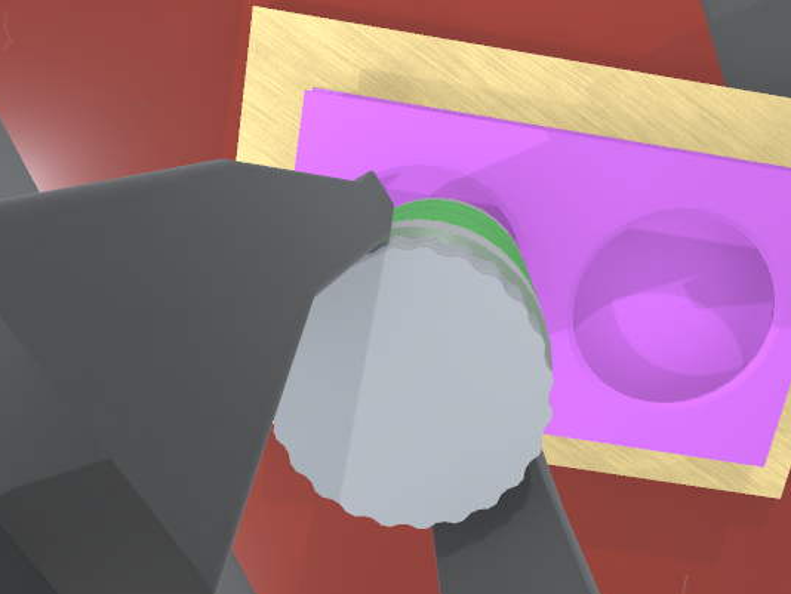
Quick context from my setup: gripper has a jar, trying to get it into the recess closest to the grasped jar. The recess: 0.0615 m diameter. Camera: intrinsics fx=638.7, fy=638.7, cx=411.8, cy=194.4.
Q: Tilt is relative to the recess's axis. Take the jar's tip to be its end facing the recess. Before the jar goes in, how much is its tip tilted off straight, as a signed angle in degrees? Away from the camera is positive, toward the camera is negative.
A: +7.8°
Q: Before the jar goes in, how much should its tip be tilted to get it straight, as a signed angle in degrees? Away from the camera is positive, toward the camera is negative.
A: -7.8°
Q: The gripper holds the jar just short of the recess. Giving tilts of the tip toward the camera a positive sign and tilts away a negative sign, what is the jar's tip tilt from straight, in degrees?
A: -7.8°
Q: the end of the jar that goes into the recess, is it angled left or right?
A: right
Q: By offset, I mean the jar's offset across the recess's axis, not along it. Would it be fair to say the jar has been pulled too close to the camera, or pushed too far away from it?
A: pushed
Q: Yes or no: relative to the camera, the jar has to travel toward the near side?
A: Yes
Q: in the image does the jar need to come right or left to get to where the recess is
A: left
